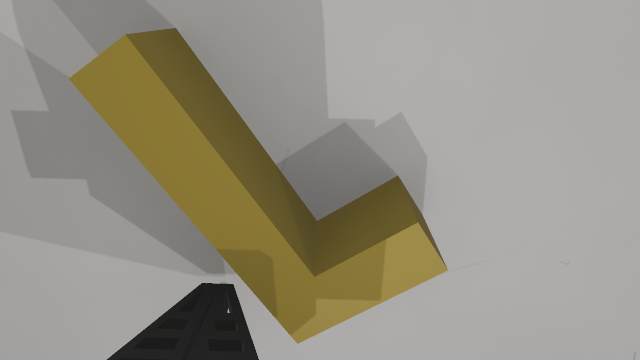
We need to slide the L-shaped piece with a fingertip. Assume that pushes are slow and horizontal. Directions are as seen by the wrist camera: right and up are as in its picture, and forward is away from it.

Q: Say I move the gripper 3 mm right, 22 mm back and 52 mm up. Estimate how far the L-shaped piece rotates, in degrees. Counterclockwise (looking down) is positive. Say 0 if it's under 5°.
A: -18

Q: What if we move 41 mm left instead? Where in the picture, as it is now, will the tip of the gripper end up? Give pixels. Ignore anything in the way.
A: [96, 291]

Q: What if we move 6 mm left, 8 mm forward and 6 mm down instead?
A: [207, 303]
